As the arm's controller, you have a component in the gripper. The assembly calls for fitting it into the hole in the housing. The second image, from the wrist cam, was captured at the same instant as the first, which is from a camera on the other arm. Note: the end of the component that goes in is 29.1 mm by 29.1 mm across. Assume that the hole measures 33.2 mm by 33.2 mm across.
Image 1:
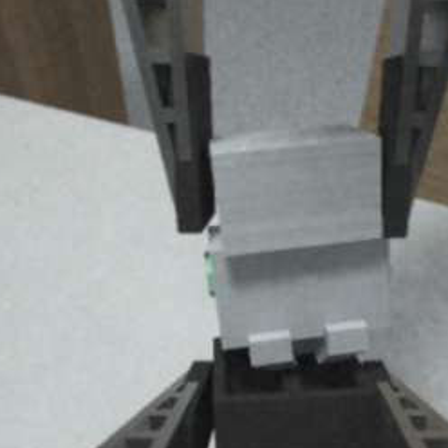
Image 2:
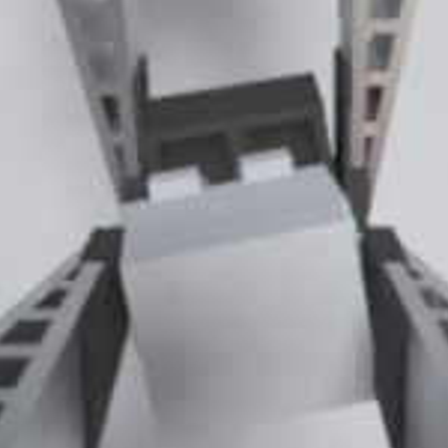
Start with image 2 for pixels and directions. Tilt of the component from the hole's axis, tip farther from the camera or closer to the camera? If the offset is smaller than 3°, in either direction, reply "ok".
farther
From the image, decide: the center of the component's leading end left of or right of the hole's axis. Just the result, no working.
left
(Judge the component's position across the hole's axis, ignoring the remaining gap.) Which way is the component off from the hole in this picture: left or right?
left
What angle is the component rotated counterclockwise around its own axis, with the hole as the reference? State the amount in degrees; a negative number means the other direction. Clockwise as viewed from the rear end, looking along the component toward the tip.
1
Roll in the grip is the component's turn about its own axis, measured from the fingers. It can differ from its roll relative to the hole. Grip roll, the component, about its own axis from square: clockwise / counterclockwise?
counterclockwise
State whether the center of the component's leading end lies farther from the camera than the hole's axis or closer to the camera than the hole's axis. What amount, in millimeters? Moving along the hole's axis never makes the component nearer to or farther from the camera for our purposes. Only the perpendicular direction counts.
farther, 2 mm
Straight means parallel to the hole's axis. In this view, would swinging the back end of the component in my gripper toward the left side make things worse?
No
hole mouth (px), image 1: (286, 361)
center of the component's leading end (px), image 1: (302, 348)
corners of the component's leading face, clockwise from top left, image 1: (266, 338), (327, 329), (342, 360), (273, 370)
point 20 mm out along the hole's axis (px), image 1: (287, 290)
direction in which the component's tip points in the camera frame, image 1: [0.07, 0.91, 0.40]
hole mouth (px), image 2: (247, 204)
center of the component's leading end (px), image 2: (228, 219)
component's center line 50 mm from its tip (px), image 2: (250, 317)
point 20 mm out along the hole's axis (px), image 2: (248, 245)
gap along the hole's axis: 3 mm
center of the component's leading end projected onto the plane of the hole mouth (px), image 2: (228, 214)
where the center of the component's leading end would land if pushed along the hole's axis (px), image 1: (302, 358)
